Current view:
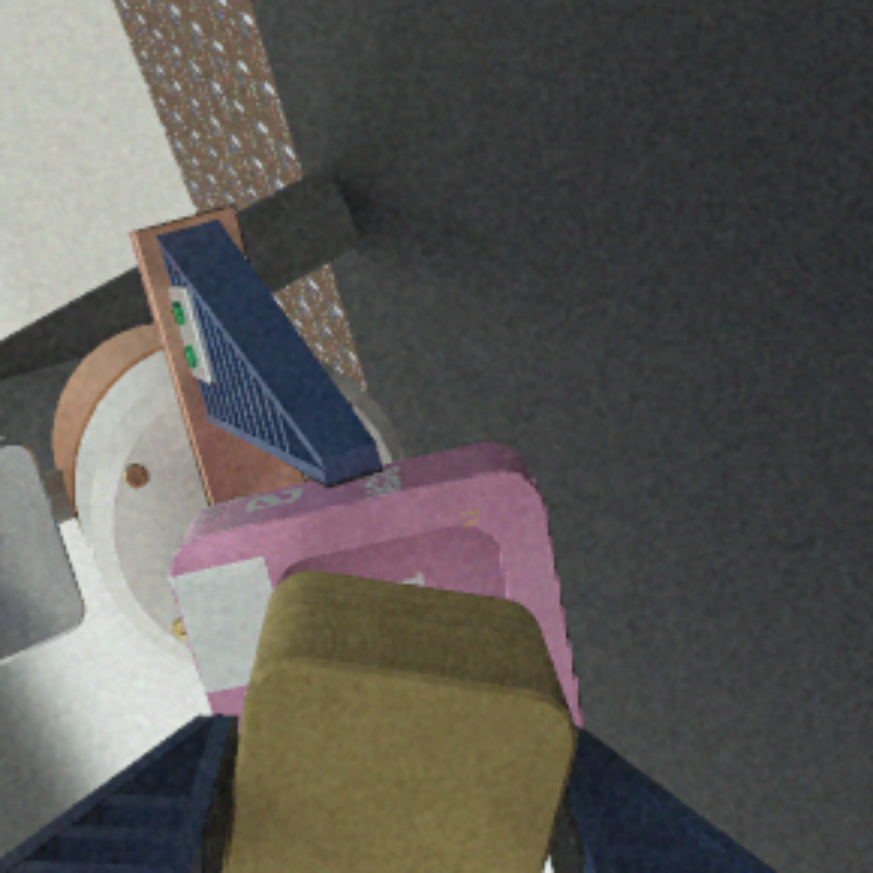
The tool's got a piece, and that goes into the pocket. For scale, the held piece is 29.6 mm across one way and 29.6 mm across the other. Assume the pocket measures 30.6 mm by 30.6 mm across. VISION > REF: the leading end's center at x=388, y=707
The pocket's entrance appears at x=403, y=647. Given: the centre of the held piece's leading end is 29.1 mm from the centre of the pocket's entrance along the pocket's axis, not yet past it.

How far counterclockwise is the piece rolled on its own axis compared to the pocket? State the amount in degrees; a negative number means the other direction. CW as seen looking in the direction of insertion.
-22
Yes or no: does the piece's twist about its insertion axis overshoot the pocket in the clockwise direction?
Yes
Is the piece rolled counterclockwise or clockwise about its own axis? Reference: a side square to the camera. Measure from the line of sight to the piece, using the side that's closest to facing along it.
Clockwise
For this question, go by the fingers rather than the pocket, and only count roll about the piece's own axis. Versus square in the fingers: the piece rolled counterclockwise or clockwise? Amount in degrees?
Clockwise, 7°
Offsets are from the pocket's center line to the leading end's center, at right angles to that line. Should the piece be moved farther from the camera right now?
Yes
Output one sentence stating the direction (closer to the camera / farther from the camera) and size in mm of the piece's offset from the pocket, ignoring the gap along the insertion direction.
The piece is 5 mm closer to the camera.
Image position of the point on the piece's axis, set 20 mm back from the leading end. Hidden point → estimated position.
x=391, y=801
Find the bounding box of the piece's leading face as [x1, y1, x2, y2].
[245, 567, 544, 835]
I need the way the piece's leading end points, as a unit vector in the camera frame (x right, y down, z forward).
[0.05, -0.39, 0.92]
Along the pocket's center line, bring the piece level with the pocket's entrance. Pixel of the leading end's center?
x=385, y=612
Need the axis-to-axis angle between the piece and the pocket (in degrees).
0°
